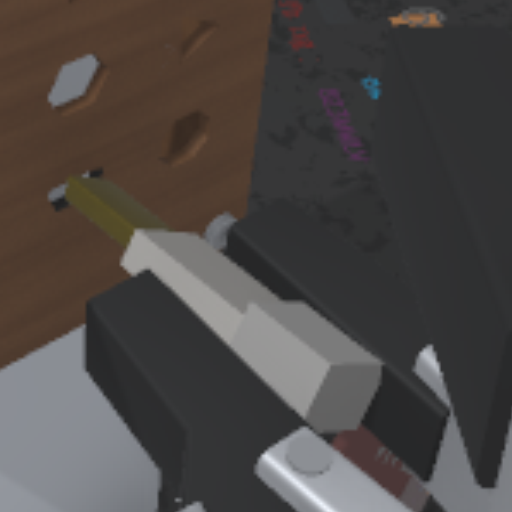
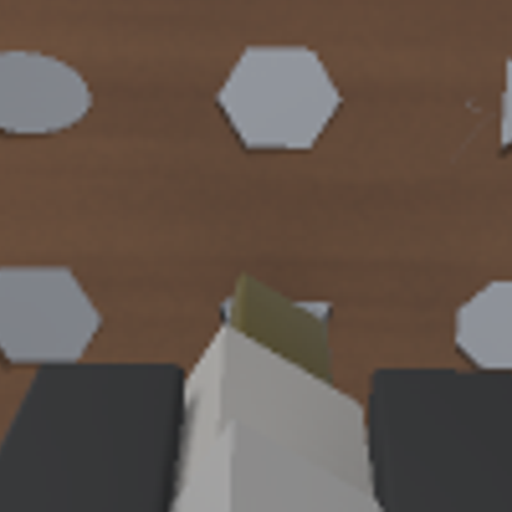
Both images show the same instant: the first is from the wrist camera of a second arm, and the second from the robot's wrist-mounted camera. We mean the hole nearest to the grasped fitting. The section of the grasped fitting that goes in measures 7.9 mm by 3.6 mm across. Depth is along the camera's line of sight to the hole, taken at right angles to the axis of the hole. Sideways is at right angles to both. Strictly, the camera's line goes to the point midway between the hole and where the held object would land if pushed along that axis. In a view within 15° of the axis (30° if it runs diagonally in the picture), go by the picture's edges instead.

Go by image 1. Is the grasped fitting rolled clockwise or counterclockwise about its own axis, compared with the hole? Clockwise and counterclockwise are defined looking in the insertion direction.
Clockwise

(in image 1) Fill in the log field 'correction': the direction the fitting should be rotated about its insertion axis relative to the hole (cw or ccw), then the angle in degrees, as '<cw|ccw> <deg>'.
ccw 31.7

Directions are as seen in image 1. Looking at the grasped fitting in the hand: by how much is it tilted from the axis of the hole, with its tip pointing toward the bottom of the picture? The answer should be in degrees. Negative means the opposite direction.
3.8

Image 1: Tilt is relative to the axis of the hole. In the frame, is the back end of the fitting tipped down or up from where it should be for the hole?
up

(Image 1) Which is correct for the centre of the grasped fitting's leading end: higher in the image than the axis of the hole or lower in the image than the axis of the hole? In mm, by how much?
Higher, 1.0 mm

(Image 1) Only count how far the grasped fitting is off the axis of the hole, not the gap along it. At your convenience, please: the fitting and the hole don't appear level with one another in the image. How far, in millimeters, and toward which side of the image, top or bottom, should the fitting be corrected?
Toward the bottom, 1.0 mm

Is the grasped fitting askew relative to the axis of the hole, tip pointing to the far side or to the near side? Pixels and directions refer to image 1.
Far side

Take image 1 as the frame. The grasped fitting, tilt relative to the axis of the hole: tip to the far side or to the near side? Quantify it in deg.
Far side, 4.4 degrees

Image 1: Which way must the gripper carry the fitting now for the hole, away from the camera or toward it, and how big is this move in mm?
Away from the camera, 1.8 mm.

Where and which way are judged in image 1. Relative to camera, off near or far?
Near
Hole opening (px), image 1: (76, 191)
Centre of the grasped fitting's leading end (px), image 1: (84, 188)
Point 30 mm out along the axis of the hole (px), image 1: (222, 333)
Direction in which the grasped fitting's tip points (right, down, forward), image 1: [-0.61, -0.42, 0.68]
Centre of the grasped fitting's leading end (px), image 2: (273, 314)
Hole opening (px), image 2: (275, 327)
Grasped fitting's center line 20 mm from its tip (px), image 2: (274, 420)
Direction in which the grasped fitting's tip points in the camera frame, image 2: [-0.02, -0.40, 0.92]
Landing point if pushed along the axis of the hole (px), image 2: (273, 303)
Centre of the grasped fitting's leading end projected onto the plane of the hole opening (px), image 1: (75, 180)
